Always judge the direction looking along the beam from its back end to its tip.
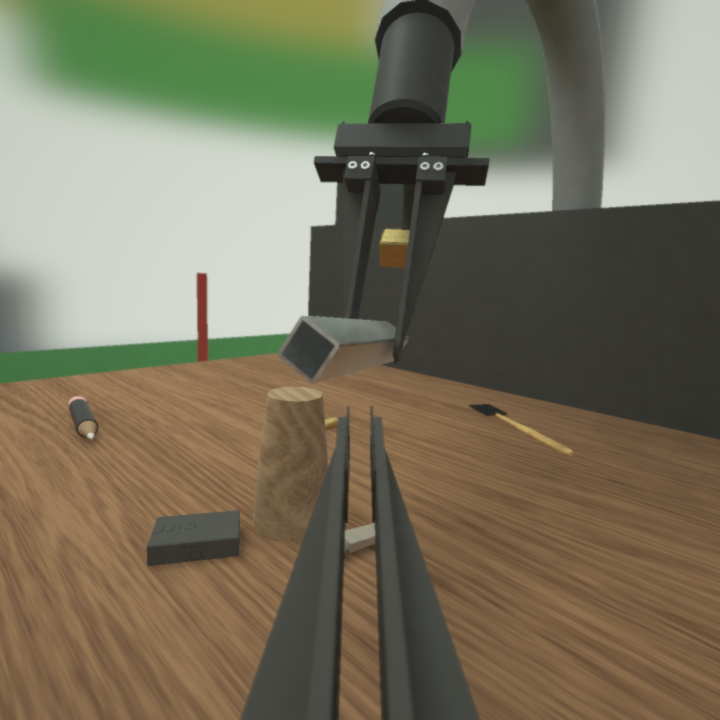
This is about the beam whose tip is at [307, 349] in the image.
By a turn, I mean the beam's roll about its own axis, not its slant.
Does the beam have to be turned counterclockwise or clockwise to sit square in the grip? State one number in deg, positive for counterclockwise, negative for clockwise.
-30.8
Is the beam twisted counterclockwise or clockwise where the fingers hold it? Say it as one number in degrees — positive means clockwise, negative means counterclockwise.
-30.8
